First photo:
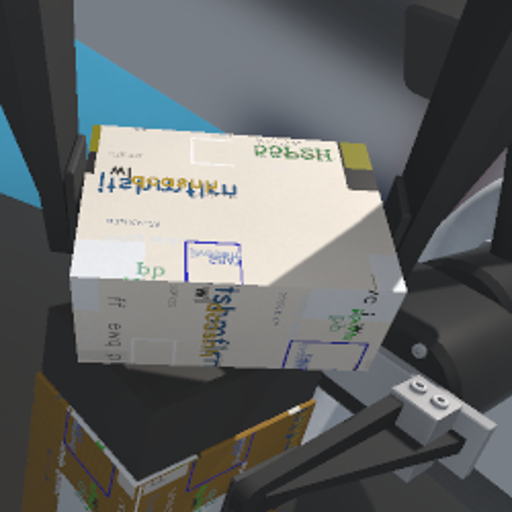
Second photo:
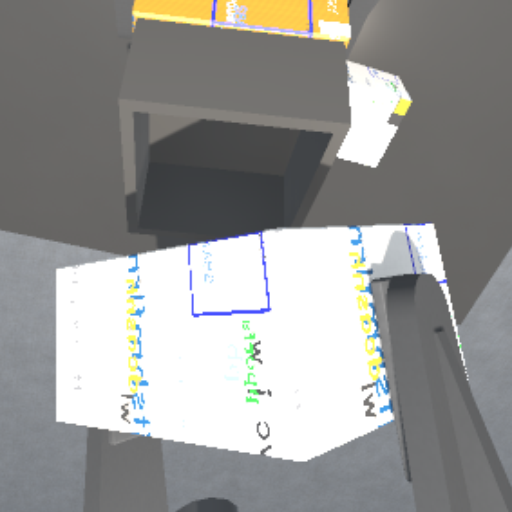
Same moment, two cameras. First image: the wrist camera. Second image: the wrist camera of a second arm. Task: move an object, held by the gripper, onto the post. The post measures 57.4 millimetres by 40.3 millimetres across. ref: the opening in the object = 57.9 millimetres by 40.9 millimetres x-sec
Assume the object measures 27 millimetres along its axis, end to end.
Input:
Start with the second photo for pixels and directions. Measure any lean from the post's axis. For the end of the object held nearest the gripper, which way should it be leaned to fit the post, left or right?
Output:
left
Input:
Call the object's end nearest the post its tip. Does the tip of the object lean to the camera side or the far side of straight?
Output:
It leans to the camera side, by 19°.
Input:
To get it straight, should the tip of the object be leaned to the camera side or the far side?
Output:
Lean it 19° to the far side.
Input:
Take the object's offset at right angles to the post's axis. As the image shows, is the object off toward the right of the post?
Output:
Yes
